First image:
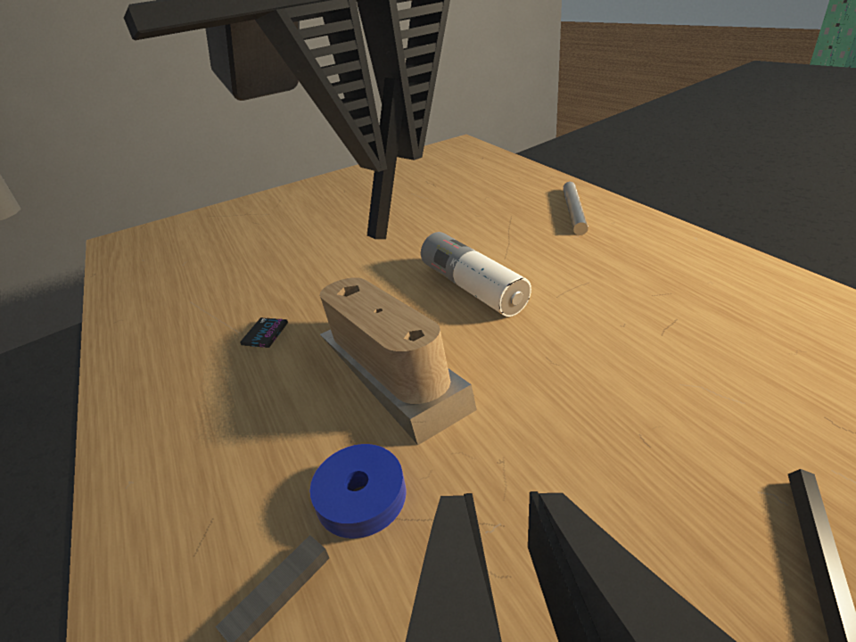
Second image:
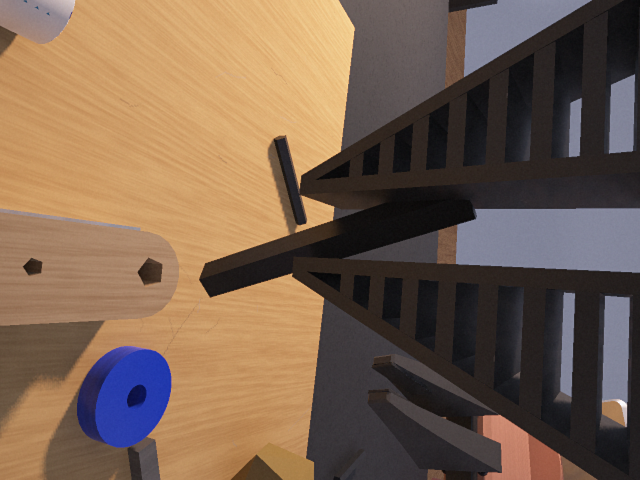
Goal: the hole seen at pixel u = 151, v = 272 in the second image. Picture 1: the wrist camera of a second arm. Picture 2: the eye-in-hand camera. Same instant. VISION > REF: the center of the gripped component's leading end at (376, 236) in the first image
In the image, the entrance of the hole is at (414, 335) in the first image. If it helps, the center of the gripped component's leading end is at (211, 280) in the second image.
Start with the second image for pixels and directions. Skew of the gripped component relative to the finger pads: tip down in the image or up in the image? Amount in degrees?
Down, 19 degrees

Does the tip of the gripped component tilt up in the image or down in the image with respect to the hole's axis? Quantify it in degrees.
Down, 19 degrees

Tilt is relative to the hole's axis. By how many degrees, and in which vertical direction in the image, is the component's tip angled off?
19° down

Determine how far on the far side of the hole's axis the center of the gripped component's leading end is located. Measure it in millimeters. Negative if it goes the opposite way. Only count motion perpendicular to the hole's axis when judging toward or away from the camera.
-13

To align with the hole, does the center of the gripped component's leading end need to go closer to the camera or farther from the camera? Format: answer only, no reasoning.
Farther

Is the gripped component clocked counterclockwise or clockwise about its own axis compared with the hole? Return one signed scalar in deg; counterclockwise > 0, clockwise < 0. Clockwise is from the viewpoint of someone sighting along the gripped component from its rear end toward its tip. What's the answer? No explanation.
-1

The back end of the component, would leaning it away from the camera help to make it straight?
No

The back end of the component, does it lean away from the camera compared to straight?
Yes
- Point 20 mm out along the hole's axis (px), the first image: (403, 288)
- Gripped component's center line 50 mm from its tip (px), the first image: (395, 88)
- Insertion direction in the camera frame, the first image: [0.18, 0.85, 0.49]
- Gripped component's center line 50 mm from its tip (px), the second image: (454, 204)
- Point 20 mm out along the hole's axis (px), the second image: (200, 277)
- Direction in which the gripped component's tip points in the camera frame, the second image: [-0.88, 0.28, 0.39]
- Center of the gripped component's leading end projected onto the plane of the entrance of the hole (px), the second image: (107, 270)
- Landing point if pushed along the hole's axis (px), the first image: (398, 323)

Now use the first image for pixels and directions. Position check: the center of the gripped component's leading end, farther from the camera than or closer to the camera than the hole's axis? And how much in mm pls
Farther, 12 mm

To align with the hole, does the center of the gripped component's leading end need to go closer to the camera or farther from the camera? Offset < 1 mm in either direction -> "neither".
Closer

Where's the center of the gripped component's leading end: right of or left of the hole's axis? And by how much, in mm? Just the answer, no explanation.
Left, 5 mm

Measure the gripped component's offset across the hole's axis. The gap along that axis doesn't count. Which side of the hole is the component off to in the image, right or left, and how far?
Left, 5 mm
